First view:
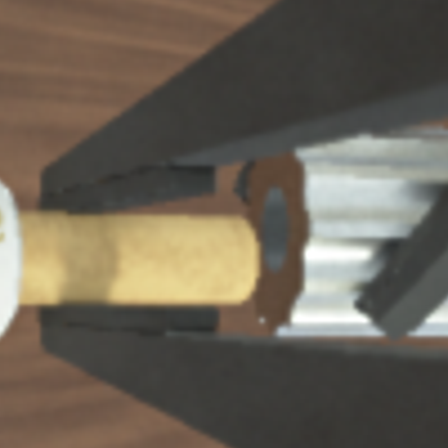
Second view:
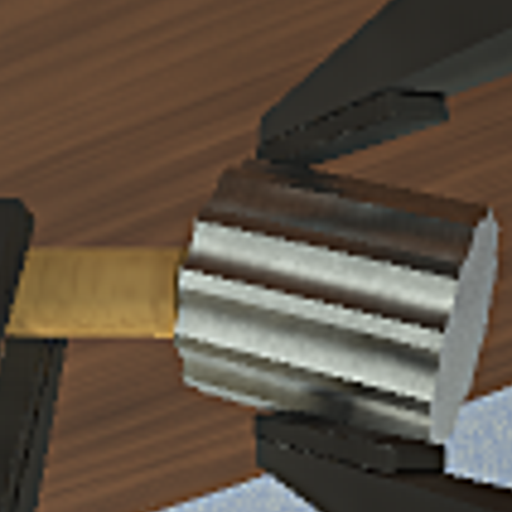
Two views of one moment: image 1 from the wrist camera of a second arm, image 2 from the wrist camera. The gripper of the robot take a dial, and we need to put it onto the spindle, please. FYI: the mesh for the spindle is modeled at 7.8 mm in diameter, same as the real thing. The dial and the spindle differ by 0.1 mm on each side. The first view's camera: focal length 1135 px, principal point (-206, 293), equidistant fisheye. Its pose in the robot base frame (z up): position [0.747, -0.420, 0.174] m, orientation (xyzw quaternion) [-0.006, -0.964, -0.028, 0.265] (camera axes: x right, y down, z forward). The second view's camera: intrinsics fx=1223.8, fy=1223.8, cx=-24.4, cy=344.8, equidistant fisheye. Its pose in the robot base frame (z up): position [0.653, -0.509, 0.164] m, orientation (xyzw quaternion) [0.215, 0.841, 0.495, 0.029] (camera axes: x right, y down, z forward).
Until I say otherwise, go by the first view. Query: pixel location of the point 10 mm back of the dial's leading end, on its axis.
(370, 230)
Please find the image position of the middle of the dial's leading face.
(274, 229)
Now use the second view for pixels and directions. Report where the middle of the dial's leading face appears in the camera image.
(227, 274)
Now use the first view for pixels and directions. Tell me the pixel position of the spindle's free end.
(236, 259)
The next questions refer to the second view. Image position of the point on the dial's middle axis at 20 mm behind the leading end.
(457, 331)
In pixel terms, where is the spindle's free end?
(186, 292)
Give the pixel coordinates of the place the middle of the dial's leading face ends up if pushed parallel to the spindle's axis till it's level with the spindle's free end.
(178, 274)
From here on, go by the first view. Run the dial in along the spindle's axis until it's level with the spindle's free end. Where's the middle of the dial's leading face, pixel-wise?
(236, 228)
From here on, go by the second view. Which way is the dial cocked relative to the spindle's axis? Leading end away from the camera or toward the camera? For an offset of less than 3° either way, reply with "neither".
away
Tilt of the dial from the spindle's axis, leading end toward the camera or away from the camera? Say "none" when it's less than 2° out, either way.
away
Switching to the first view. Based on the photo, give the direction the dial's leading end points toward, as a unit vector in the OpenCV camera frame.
[-0.99, -0.01, 0.11]
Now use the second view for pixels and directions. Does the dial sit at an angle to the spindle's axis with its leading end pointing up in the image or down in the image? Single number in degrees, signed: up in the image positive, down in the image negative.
12
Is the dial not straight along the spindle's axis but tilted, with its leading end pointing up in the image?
yes
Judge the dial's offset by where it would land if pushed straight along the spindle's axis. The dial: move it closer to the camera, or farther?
Farther
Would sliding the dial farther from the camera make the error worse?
No
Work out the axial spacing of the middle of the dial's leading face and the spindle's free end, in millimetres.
4 mm
